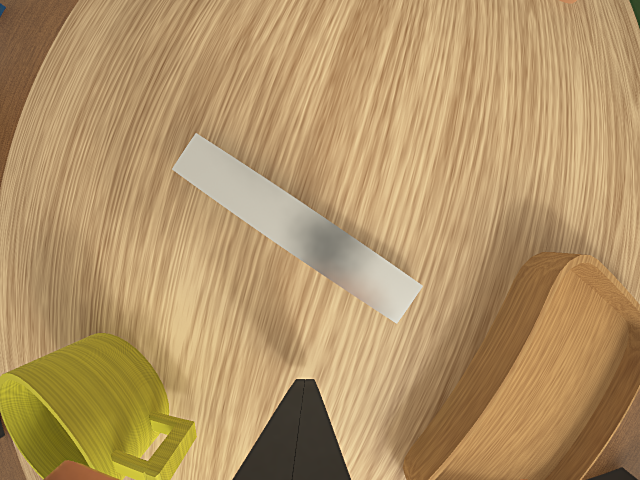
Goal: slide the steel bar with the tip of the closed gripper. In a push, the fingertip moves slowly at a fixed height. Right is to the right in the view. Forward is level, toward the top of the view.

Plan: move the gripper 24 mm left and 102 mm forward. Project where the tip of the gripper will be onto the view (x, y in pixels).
(255, 190)

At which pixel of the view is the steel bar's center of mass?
(293, 225)

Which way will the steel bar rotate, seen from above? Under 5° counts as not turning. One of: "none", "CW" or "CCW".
CW
